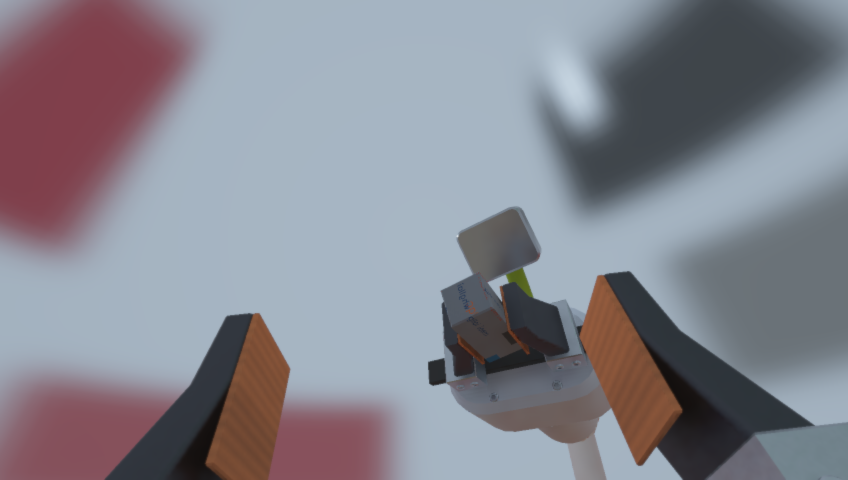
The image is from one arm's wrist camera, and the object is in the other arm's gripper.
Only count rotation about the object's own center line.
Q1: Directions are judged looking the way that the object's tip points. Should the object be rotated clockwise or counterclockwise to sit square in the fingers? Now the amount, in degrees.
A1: Counterclockwise, 11 degrees

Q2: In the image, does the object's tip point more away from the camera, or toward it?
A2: Toward

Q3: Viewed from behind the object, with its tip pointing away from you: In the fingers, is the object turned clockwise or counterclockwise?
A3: Clockwise
